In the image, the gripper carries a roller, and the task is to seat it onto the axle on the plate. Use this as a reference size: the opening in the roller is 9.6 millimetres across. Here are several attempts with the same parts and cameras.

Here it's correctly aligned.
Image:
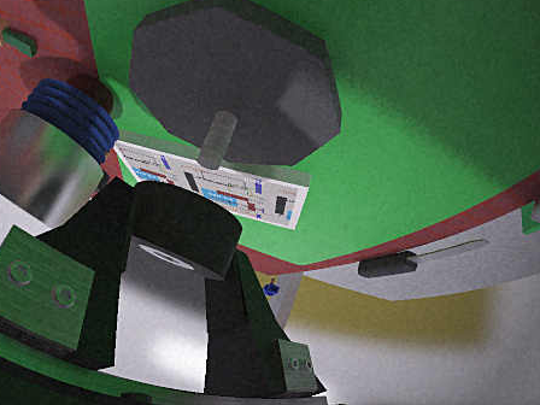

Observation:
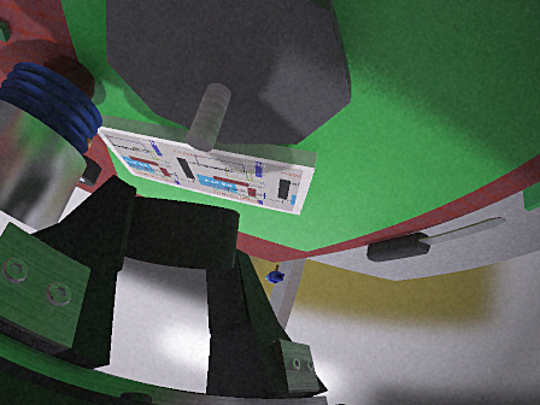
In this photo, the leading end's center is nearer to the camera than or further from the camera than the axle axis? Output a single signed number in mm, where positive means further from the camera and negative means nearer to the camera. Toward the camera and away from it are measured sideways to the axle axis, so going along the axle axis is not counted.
+13.9
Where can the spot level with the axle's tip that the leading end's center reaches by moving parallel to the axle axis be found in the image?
(197, 162)

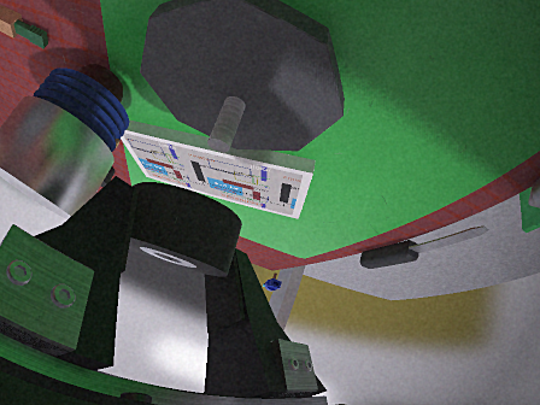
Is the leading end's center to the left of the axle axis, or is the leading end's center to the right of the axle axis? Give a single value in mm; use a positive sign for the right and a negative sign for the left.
-1.8
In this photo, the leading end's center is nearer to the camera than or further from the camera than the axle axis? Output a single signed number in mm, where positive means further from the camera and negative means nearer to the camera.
-1.0
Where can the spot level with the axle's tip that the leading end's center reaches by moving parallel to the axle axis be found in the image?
(214, 142)

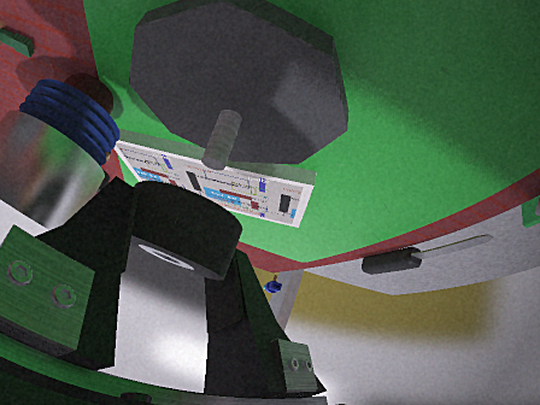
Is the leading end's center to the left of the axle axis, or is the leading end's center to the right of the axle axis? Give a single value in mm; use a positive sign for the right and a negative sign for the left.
-2.0
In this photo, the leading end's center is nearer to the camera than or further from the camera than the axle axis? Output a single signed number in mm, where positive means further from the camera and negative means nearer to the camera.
+2.6
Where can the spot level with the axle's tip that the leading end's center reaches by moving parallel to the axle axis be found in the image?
(206, 164)

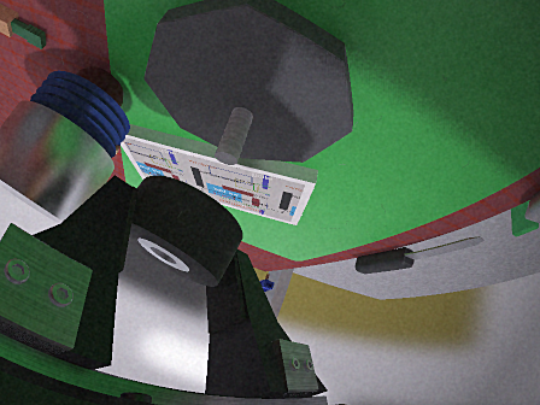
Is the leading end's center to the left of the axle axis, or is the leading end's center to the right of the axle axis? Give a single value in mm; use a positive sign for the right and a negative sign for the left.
-3.9
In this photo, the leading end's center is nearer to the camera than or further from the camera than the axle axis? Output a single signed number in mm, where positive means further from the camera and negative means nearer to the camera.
+0.6
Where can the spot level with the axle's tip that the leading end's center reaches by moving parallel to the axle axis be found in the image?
(215, 155)

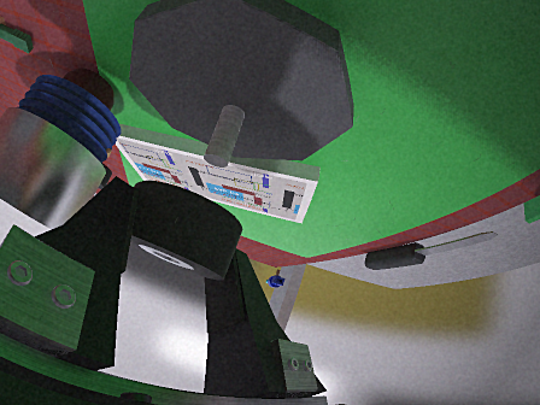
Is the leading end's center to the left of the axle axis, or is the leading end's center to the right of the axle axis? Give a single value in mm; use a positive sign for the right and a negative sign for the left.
-2.5
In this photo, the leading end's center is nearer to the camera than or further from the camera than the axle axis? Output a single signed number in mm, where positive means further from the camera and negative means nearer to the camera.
+4.8
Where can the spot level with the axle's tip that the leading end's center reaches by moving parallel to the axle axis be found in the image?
(206, 163)
